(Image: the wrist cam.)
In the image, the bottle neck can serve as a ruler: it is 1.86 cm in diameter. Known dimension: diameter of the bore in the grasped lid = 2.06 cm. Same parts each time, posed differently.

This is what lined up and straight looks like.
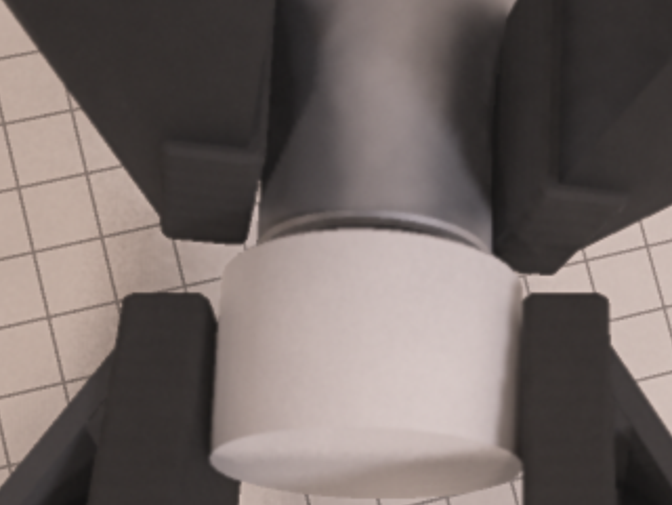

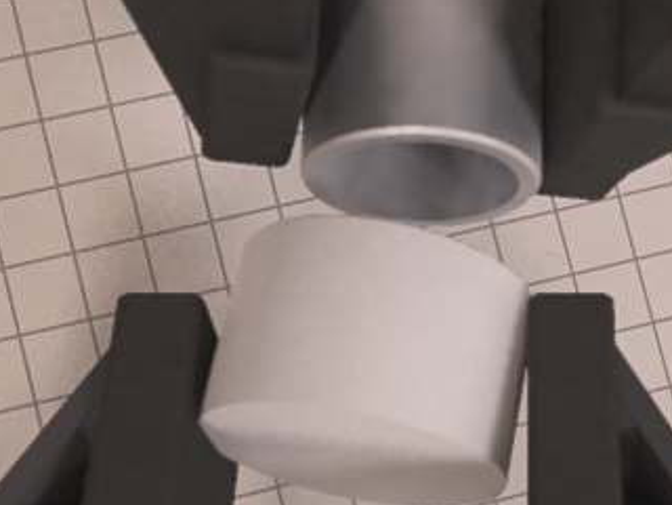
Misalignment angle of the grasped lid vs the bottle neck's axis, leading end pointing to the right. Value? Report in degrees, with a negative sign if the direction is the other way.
9.5
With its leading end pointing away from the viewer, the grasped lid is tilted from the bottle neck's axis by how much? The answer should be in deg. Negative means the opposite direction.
4.9
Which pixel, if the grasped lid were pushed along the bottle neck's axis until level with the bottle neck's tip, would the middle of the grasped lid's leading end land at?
[392, 205]
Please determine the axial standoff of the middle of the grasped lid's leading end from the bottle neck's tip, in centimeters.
0.7 cm

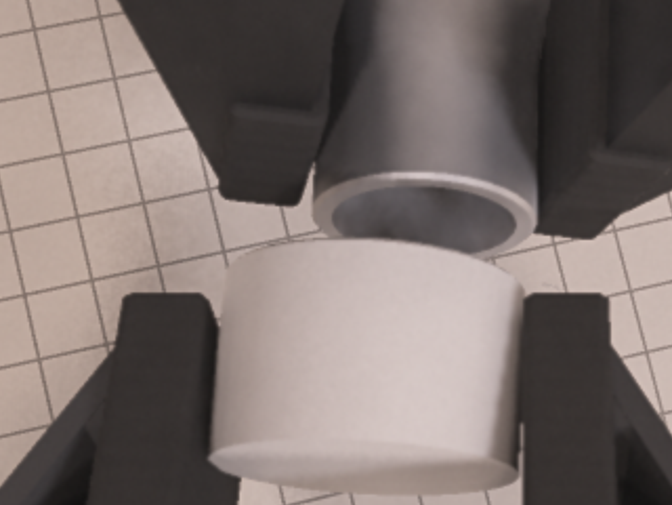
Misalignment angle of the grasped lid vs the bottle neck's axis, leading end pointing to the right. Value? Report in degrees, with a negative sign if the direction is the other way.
1.2
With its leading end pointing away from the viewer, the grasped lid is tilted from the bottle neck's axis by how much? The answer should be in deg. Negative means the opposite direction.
-2.2
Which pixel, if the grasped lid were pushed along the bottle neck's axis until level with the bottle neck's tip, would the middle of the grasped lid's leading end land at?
[380, 206]
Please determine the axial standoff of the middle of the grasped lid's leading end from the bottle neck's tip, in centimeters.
0.7 cm

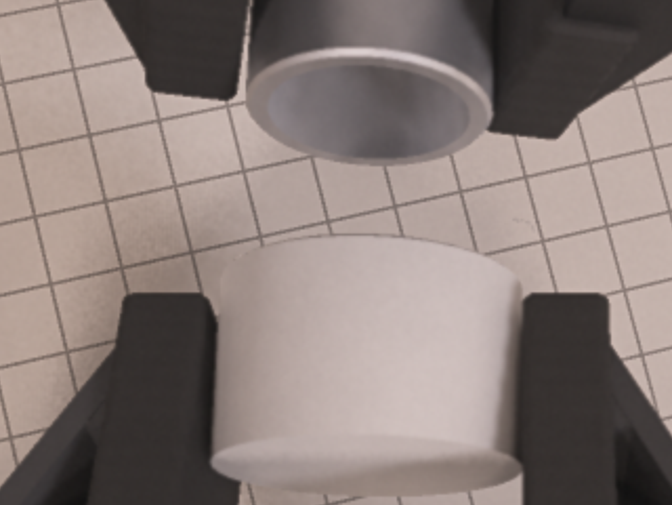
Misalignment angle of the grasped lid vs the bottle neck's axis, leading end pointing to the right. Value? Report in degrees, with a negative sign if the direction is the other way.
-0.1
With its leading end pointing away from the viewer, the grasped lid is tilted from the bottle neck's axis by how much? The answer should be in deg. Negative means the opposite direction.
-0.9
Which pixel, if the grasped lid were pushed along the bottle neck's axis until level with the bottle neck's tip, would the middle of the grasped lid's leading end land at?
[377, 158]
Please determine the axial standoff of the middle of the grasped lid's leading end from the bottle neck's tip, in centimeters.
1.1 cm

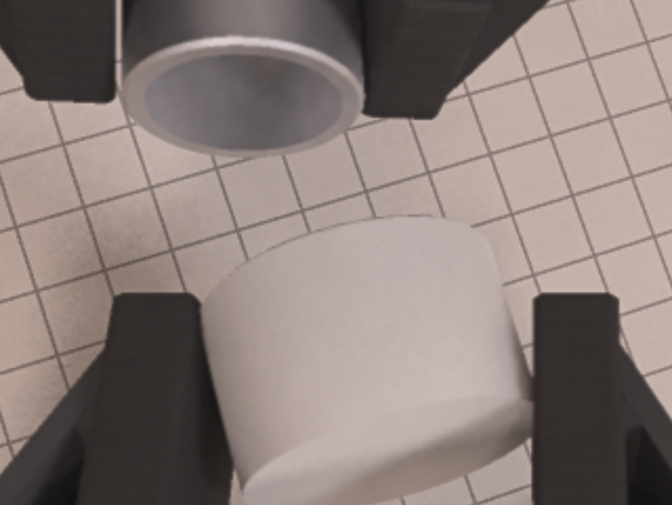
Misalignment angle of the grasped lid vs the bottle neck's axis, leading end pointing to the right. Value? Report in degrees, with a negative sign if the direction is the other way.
-11.7
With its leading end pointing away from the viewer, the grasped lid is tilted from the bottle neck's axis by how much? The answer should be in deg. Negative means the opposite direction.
2.6
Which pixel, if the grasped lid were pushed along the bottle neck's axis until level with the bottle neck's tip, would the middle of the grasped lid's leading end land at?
[338, 129]
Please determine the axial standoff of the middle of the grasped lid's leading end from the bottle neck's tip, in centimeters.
1.4 cm
